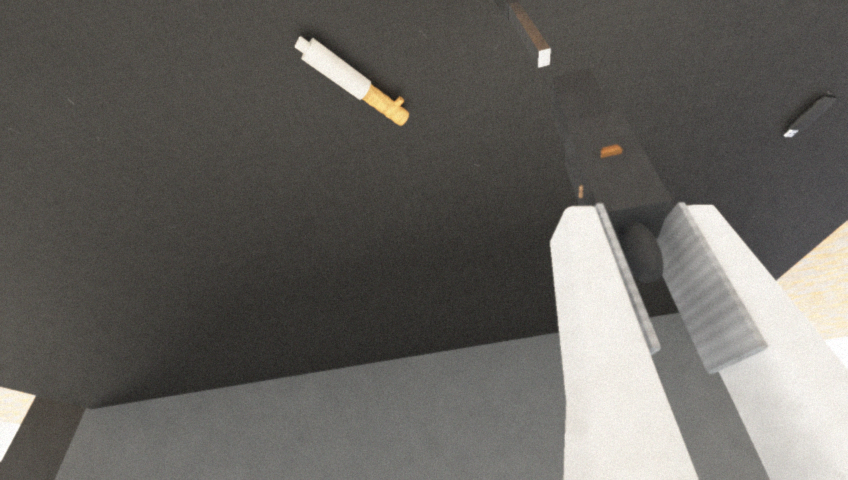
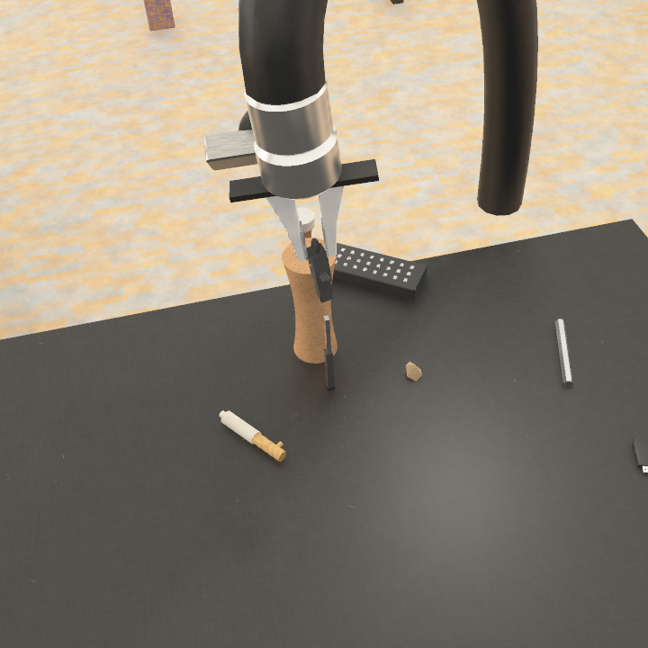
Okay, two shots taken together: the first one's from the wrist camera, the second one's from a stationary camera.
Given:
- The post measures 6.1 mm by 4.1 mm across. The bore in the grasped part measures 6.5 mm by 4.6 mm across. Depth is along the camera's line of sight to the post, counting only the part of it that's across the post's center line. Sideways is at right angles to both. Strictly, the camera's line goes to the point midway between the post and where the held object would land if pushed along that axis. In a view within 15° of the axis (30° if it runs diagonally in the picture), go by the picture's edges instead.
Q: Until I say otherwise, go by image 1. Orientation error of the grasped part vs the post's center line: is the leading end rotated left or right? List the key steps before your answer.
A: Leading end at (570, 92)
50 mm back along its center line: (622, 212)
If it were straight, that would be at (645, 207)
The difference has a component of 21.4 px left
At about 4.9 px/mm, that's 21.4 / 4.9 = 4.4 mm
Its tail end leans asin(4.4 / 50) = 5° that way, so its leading end points right
So: Right
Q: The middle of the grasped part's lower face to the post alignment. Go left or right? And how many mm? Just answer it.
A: Left, 0.8 mm
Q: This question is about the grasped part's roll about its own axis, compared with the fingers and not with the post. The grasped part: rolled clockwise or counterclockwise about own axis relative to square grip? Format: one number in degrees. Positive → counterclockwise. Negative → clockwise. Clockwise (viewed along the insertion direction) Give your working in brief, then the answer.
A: Across its leading end, its midline runs from (550, 97) to (589, 87)
Square in the fingers, that would run from (551, 92) to (588, 92)
So it's rolled about 17° counterclockwise
So: 17
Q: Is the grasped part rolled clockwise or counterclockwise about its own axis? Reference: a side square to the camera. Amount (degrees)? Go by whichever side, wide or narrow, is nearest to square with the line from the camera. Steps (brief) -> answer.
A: Across its leading end, its midline runs from (550, 97) to (589, 87)
Square to the camera, that would run from (551, 102) to (589, 82)
So it's rolled about 19° clockwise
So: Clockwise, 19°
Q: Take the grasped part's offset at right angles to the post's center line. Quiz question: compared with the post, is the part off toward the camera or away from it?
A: Toward it
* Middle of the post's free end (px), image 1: (544, 58)
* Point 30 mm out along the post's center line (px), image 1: (573, 103)
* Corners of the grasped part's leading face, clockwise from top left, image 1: (550, 78), (591, 66), (588, 106), (551, 115)
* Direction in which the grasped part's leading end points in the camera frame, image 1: [-0.01, -0.81, 0.59]
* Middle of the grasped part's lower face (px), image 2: (325, 296)
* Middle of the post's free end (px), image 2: (326, 317)
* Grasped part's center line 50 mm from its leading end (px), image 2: (317, 255)
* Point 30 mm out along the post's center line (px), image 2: (325, 294)
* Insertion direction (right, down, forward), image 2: [0.04, 0.69, 0.72]
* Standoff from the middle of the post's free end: 26.3 mm
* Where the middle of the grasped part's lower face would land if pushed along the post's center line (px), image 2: (326, 316)
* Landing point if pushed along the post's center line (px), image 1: (544, 53)
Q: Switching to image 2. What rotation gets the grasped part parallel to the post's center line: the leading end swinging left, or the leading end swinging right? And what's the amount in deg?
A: Left, 5°
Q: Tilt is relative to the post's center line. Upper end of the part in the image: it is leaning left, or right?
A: left
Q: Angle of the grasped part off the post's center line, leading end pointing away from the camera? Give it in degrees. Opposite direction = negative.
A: 2
